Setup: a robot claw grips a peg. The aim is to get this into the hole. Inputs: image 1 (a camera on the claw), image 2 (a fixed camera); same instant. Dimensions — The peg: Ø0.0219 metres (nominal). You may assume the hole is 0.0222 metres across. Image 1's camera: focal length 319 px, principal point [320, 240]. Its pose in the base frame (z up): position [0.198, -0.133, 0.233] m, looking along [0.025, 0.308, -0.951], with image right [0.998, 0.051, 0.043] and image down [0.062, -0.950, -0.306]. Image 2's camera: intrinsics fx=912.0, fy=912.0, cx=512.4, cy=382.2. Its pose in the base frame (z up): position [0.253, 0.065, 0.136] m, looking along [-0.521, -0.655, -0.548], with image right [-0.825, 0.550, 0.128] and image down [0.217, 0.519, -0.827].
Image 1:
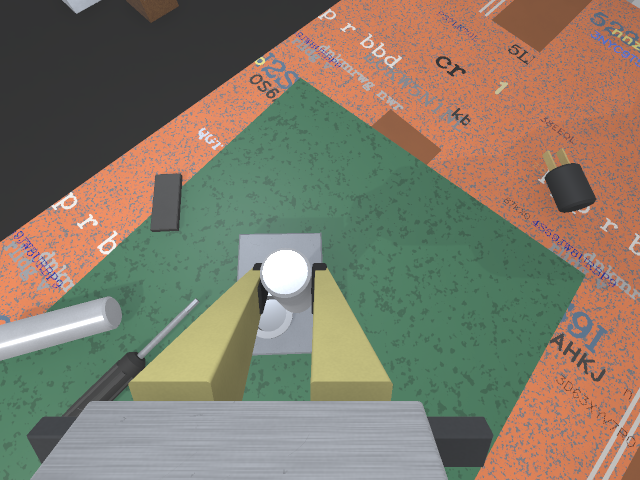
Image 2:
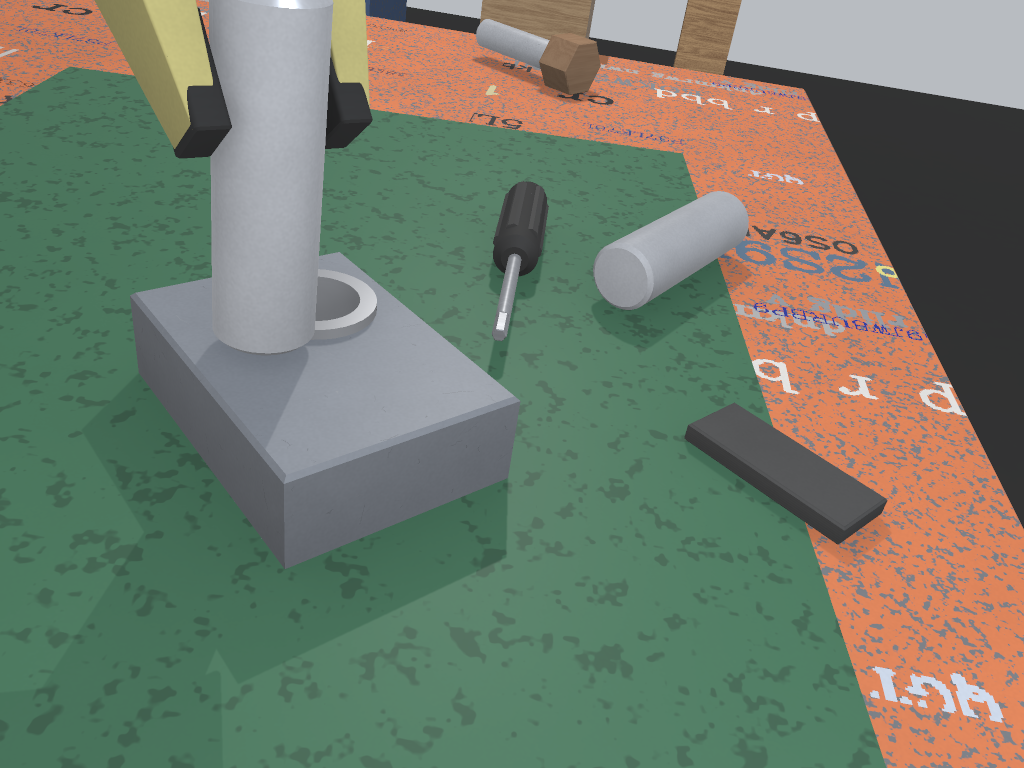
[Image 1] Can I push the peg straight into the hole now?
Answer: Not yet. Tilt the peg's rear end 2° right, pivoting on its tip. Shift the peg 17.6 mm left and 11.0 mm down in the image. Then push it straight in.
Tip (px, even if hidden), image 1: [296, 295]
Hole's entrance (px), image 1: [268, 313]
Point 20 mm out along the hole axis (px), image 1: [264, 310]
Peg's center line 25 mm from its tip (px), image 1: [293, 289]
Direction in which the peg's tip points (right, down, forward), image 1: [0.00, 0.31, 0.95]
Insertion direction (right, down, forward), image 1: [-0.04, 0.31, 0.95]
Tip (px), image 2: [264, 332]
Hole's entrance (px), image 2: [313, 297]
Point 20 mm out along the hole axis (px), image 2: [314, 221]
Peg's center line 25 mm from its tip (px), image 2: [266, 229]
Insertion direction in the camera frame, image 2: [-0.13, 0.83, 0.55]
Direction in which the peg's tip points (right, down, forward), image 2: [-0.16, 0.84, 0.52]
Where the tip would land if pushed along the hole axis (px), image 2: [264, 334]
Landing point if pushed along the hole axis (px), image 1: [297, 295]
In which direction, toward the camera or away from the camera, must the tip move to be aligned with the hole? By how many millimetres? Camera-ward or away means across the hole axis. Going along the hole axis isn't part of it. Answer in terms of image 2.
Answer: Away, 17.4 mm
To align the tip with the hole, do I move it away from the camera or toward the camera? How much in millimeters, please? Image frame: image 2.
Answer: Away, 17.4 mm
